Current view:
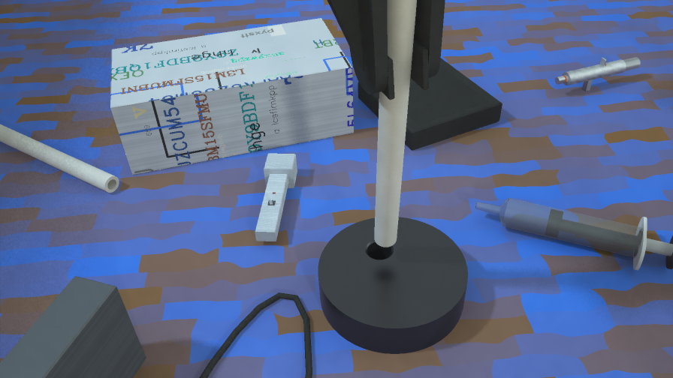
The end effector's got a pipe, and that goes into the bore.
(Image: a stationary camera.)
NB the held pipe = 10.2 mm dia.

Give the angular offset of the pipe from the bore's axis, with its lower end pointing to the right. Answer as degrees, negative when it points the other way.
-1
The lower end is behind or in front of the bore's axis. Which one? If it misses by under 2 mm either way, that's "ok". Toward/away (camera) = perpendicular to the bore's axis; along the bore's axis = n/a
In front
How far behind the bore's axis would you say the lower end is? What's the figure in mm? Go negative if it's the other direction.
-4.6
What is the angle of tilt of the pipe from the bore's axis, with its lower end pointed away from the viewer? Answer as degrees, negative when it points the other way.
10
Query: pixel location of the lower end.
(385, 237)
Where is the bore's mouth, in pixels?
(379, 249)
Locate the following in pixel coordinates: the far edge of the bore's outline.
(379, 240)
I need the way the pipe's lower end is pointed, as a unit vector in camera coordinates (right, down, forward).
[0.02, 0.64, 0.76]
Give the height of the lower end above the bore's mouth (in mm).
12.4 mm
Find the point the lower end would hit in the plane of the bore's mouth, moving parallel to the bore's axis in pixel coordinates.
(385, 256)
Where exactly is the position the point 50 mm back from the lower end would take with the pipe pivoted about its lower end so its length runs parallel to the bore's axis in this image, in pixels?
(387, 149)
